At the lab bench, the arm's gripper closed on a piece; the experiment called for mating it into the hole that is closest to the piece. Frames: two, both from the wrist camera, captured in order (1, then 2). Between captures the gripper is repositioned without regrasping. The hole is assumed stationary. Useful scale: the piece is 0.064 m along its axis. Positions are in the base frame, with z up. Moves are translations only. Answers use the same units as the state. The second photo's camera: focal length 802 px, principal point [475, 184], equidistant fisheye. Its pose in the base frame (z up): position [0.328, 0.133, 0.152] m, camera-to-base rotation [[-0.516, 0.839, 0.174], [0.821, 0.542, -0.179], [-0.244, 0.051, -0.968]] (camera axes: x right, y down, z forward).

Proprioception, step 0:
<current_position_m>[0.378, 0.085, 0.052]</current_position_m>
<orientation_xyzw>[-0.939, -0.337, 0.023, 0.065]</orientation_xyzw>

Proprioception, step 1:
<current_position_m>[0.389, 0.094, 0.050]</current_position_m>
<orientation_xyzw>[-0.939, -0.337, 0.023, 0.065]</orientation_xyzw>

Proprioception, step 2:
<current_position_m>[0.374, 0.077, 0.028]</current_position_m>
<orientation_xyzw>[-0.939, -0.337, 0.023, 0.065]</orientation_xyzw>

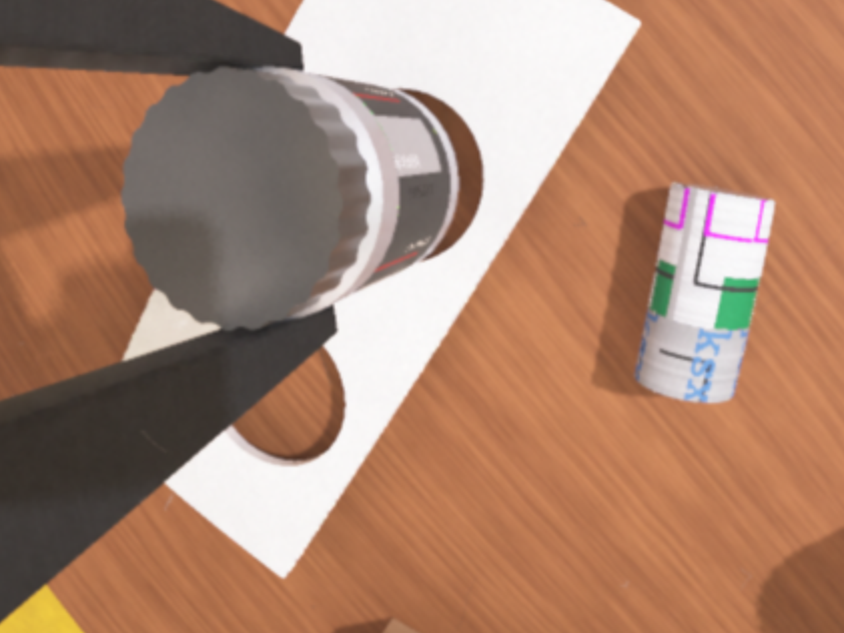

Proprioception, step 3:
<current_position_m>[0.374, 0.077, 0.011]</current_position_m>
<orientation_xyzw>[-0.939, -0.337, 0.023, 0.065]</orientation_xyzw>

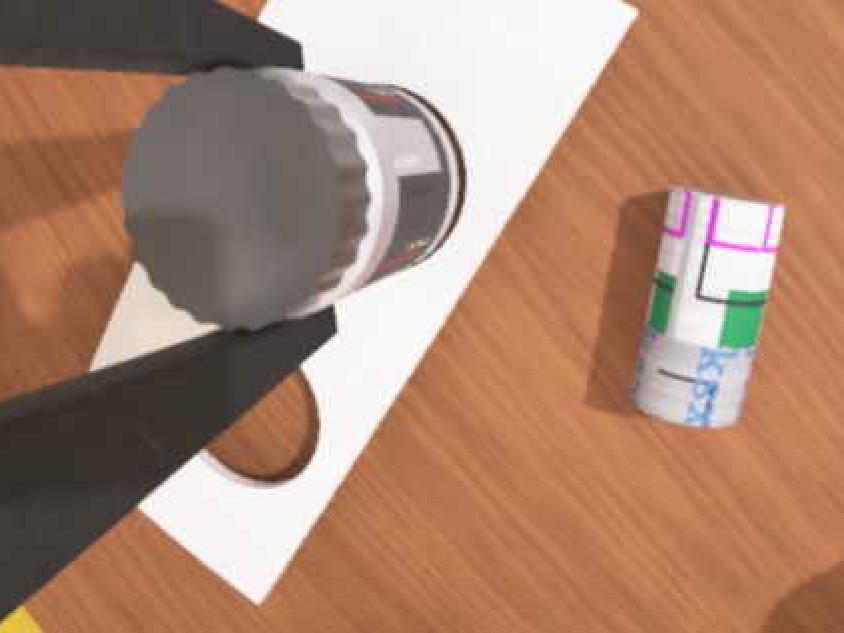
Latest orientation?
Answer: [-0.939, -0.337, 0.023, 0.065]
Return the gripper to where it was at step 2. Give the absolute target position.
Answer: [0.374, 0.077, 0.028]
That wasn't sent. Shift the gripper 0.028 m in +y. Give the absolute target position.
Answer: [0.374, 0.105, 0.011]
